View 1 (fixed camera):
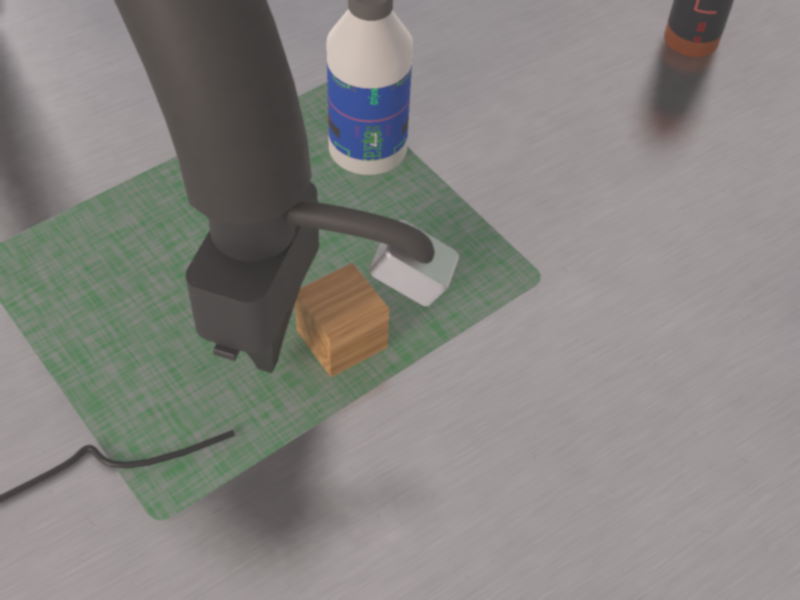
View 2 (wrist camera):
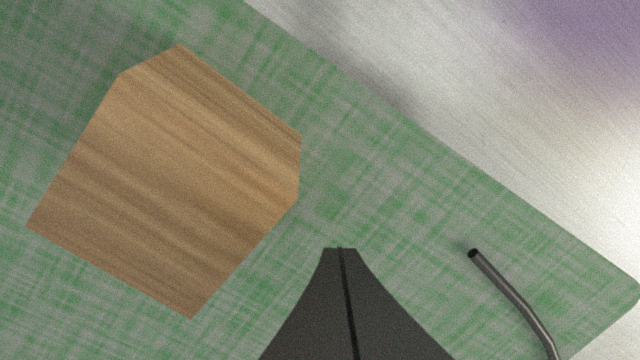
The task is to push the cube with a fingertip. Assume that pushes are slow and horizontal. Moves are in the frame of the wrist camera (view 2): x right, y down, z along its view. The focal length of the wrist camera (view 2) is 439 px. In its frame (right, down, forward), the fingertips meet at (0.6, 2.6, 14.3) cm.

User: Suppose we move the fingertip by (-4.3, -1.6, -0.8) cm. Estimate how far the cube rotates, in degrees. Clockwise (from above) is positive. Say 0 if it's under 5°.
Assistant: 37

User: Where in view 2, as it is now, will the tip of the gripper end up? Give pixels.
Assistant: (198, 210)

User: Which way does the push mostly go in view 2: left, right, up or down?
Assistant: left

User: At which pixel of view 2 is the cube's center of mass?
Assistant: (185, 173)

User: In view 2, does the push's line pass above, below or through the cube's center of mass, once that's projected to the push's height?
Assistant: Below it

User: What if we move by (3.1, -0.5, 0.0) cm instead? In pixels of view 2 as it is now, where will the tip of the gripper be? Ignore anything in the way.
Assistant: (434, 242)

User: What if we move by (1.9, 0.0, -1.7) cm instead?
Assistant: (407, 269)

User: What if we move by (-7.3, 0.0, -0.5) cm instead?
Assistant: (106, 261)

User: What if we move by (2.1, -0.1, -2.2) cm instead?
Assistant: (417, 270)
